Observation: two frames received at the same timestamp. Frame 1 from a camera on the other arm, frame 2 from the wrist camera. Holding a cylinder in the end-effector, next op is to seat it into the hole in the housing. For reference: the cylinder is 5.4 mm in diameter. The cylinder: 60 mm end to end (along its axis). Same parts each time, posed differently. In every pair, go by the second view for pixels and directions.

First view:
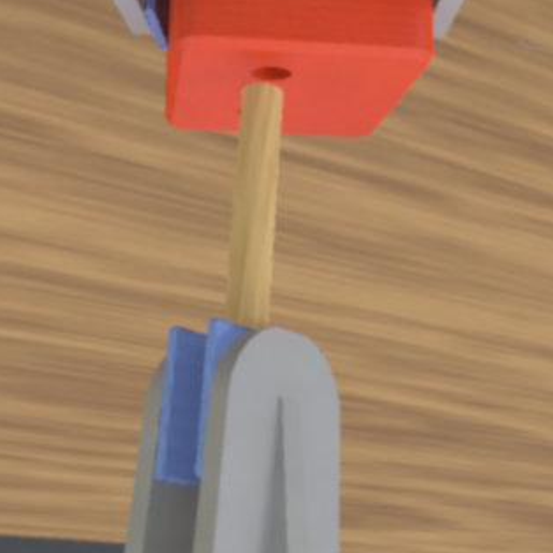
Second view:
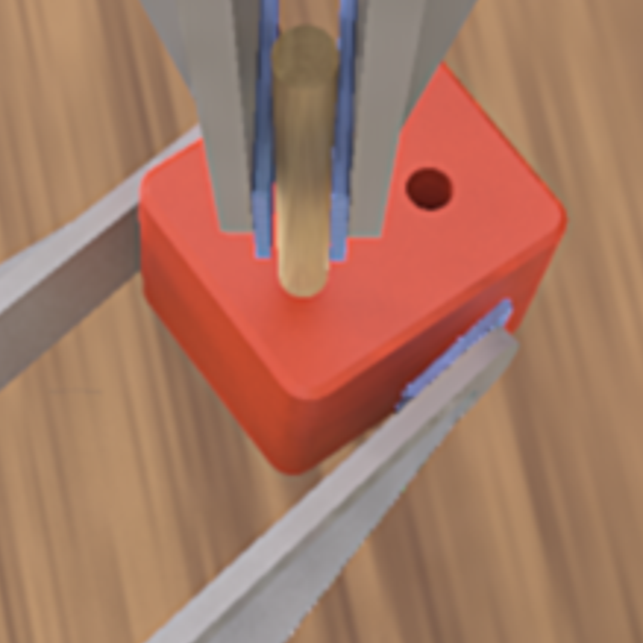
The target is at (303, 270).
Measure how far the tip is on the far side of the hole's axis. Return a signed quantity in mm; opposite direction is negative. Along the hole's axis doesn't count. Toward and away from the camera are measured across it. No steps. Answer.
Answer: -1.8
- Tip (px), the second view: (303, 273)

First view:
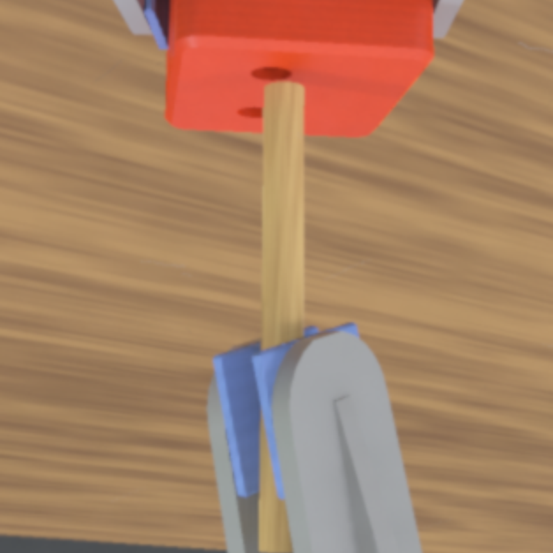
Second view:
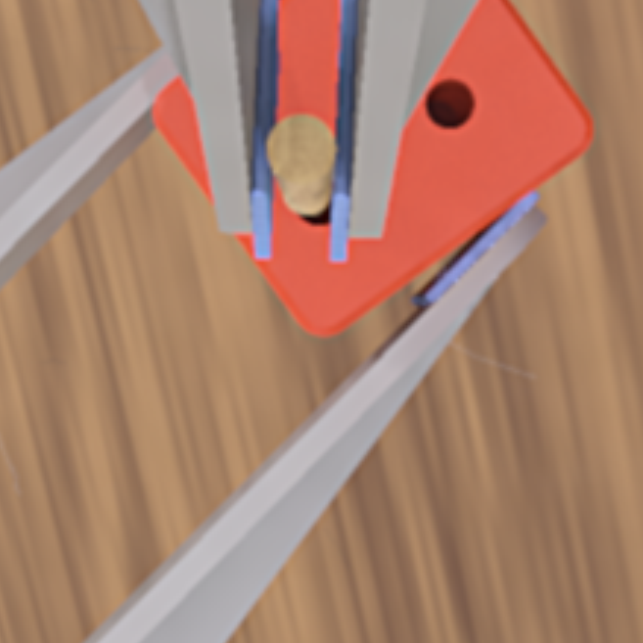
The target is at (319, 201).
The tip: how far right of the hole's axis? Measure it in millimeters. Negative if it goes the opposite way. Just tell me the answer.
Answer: -1.4
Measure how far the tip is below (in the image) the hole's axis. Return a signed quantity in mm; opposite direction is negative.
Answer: -1.1
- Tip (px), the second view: (307, 190)

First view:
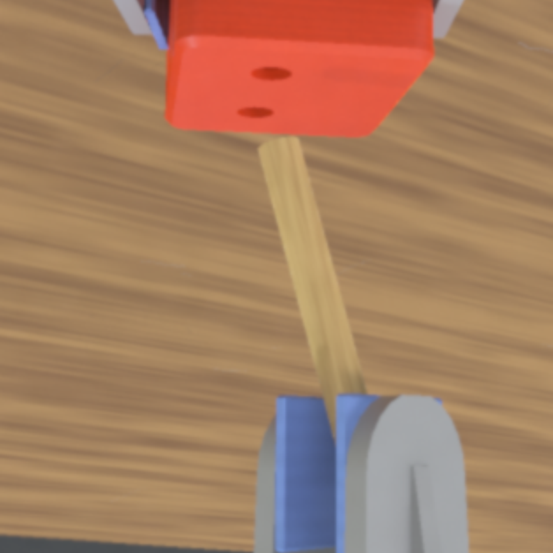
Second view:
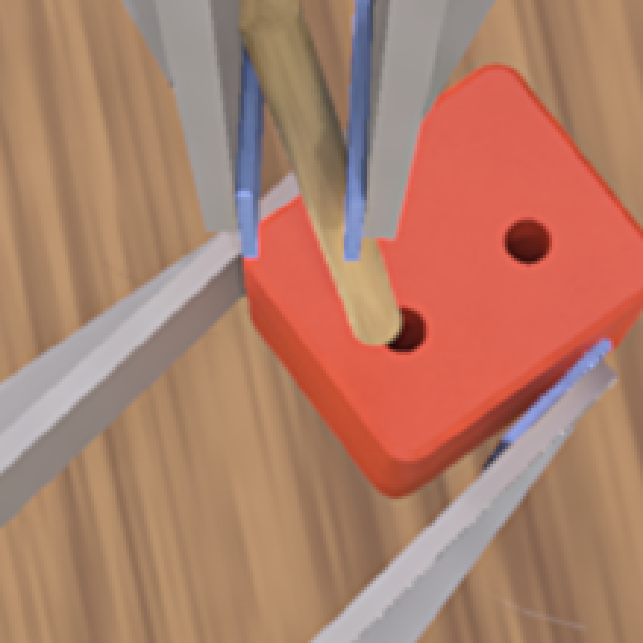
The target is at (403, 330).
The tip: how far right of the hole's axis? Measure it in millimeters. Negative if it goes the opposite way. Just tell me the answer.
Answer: -3.5
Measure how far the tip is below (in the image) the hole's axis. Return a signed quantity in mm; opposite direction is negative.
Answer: 1.9
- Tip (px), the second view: (376, 322)

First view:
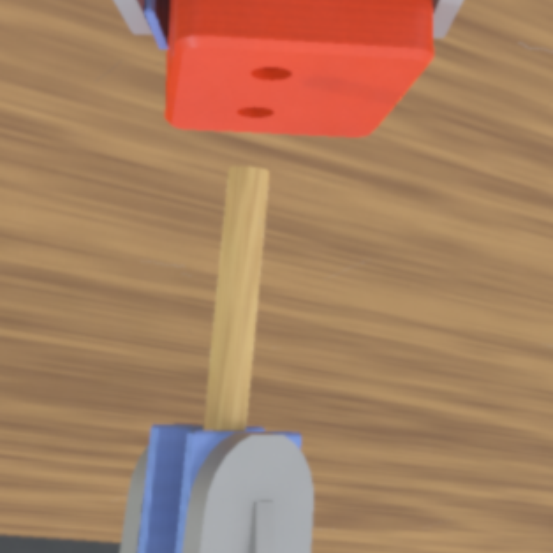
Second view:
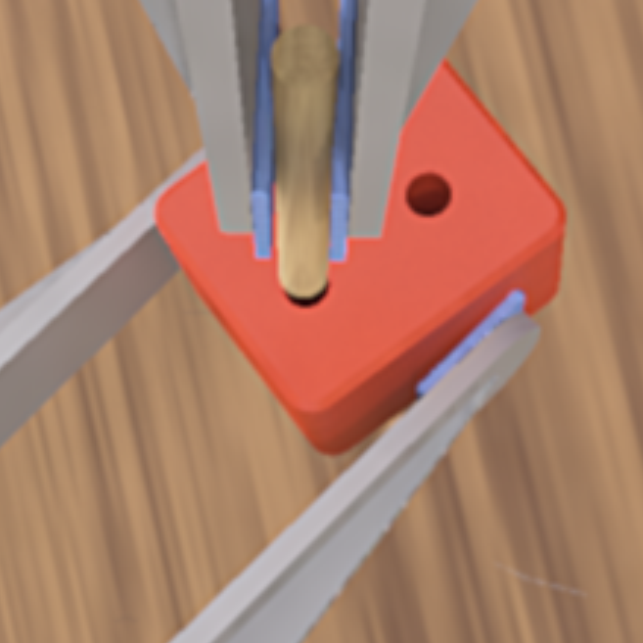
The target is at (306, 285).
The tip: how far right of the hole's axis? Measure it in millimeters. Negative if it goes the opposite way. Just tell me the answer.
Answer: 0.2
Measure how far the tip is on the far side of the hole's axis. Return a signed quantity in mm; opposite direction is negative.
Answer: -3.0
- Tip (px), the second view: (303, 273)

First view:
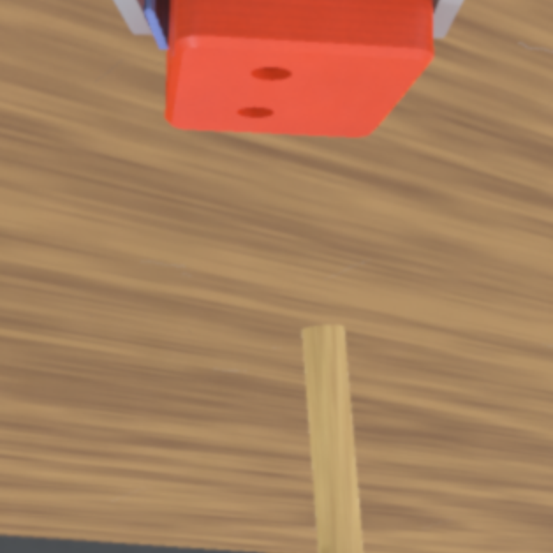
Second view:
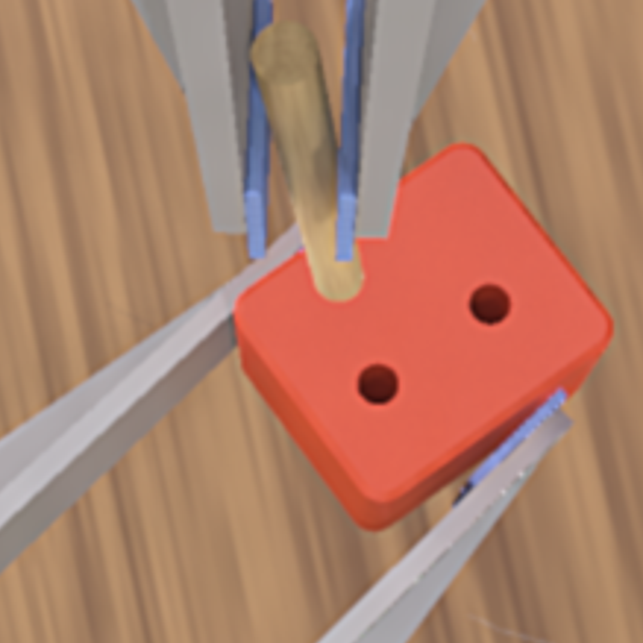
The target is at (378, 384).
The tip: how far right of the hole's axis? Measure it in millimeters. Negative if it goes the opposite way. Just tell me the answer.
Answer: -5.8
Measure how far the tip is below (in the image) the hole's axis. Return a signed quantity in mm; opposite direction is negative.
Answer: -4.1
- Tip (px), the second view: (339, 278)
